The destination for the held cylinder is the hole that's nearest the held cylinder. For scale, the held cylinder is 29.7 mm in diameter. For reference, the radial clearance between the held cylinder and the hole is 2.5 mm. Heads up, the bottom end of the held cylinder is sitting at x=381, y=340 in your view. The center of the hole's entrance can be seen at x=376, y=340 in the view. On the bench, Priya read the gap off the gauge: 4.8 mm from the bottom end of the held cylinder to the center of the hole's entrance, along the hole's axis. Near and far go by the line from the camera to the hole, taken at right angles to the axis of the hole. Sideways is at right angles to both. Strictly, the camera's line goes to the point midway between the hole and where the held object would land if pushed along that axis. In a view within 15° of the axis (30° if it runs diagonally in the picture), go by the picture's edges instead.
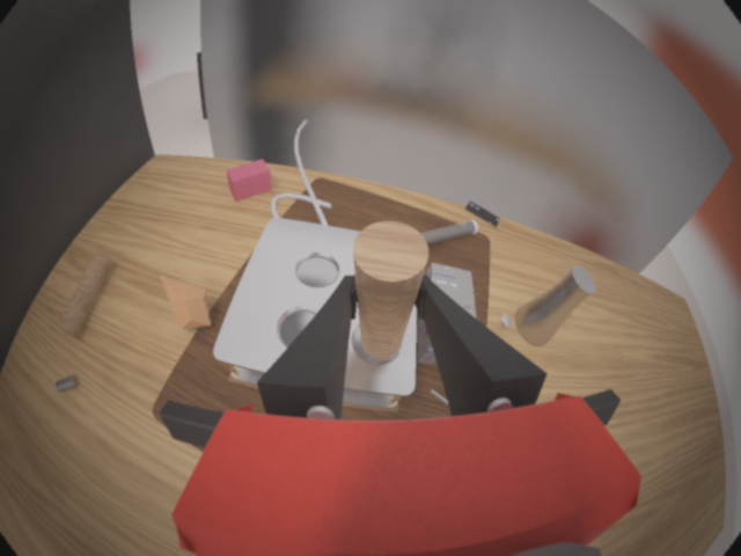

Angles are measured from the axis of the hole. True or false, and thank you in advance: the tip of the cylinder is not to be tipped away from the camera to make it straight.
True
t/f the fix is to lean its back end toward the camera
false
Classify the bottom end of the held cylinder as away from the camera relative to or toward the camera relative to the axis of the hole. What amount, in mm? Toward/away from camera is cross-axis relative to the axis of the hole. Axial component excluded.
Toward, 0.6 mm
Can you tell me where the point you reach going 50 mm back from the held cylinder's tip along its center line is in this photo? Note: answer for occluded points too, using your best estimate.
x=384, y=312
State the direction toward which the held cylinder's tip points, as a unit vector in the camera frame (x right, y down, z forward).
[0.00, 0.53, 0.85]
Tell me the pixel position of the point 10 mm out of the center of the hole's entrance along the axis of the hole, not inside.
x=379, y=335
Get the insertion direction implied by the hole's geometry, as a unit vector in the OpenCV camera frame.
[-0.16, 0.59, 0.79]
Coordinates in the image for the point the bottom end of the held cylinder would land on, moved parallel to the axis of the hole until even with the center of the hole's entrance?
x=380, y=343
